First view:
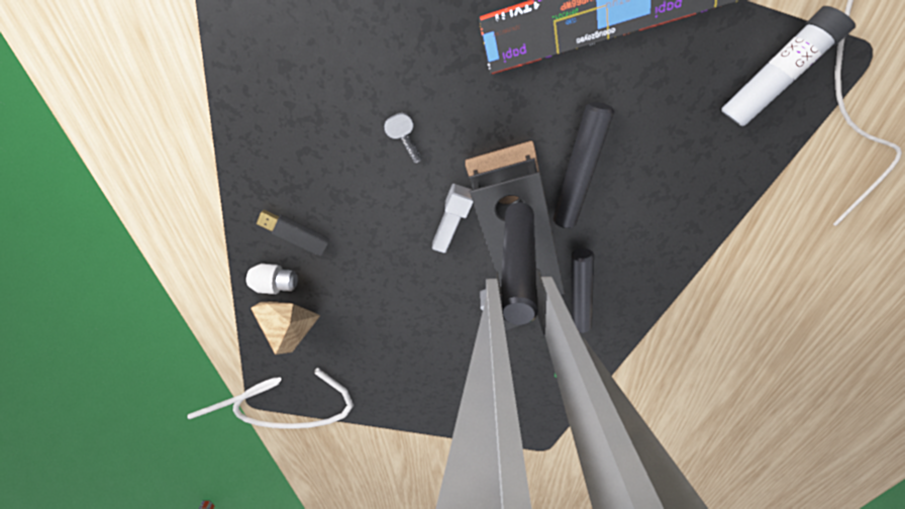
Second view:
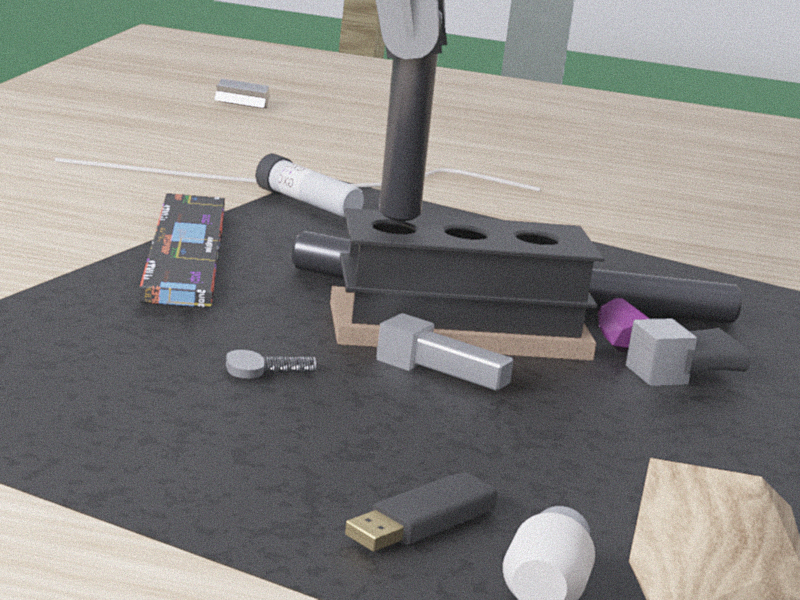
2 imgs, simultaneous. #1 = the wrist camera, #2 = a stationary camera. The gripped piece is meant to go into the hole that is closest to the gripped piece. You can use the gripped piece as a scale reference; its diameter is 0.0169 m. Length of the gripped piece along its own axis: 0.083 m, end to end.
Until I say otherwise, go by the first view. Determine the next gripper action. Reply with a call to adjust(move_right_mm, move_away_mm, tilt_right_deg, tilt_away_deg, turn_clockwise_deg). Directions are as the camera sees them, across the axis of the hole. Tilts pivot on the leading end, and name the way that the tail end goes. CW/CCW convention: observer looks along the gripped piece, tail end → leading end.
adjust(-5.0, -2.0, 7, 1, 0)
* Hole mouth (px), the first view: (510, 208)
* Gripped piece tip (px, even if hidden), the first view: (519, 213)
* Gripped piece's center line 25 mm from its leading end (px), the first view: (519, 237)
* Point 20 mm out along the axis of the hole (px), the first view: (513, 227)
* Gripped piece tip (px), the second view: (399, 214)
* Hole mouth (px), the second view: (394, 226)
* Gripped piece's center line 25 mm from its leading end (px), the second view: (405, 155)
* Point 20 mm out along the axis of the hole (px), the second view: (399, 177)
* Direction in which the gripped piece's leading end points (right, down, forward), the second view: [-0.09, 0.89, 0.45]
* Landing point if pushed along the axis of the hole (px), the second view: (398, 223)
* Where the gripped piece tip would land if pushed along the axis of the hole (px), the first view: (518, 209)
